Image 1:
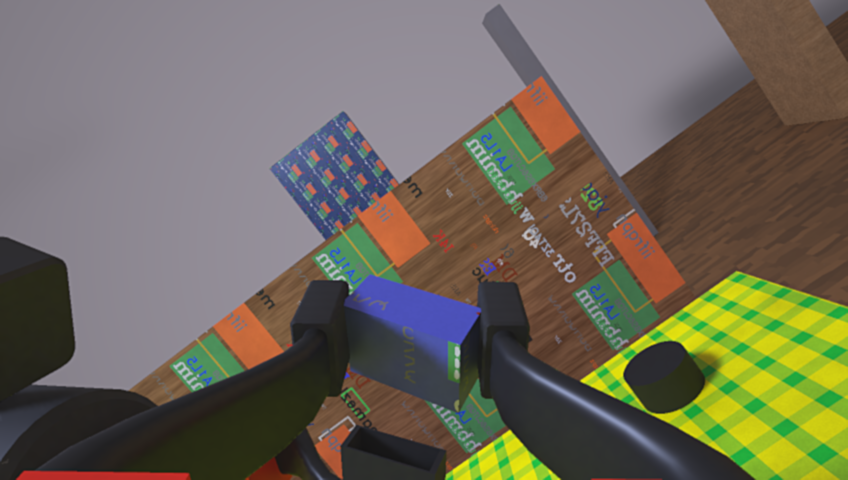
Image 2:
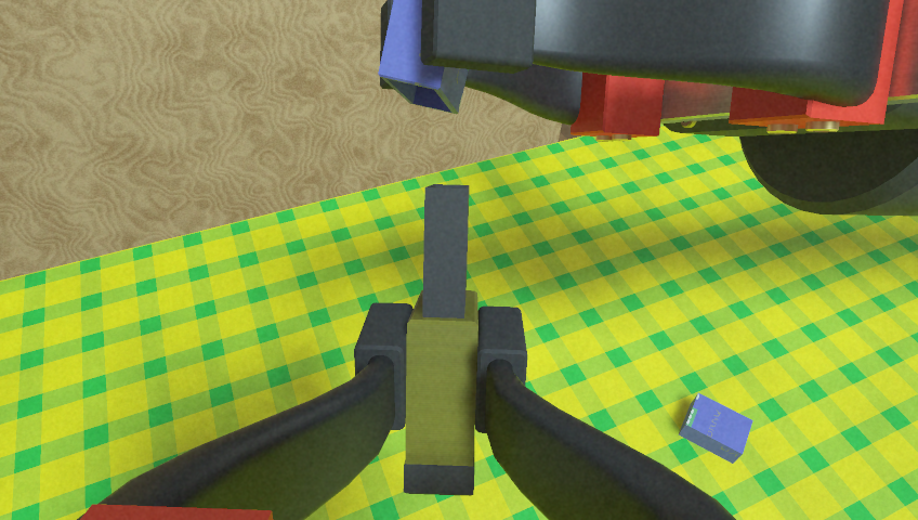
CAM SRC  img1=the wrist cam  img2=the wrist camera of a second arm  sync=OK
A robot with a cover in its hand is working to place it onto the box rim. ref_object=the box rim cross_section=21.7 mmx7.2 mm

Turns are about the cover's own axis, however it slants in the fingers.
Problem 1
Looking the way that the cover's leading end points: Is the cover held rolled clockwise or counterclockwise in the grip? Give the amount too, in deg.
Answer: Clockwise, 26°

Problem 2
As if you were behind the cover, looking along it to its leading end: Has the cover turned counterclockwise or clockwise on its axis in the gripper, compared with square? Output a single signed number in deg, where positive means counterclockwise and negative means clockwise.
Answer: -26
